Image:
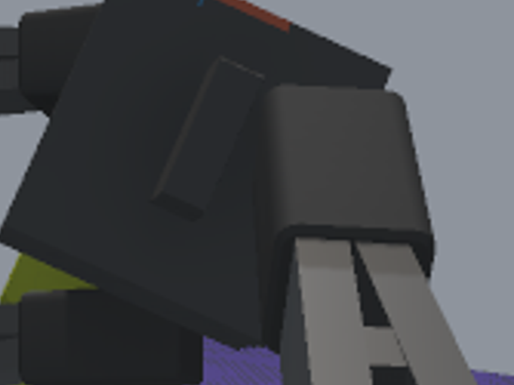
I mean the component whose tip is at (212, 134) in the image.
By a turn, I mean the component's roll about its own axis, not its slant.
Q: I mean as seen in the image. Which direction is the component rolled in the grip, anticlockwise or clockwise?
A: clockwise
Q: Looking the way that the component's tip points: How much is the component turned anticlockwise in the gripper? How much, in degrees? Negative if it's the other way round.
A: 24
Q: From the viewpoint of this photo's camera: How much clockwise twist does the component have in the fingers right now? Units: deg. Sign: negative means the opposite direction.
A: 24
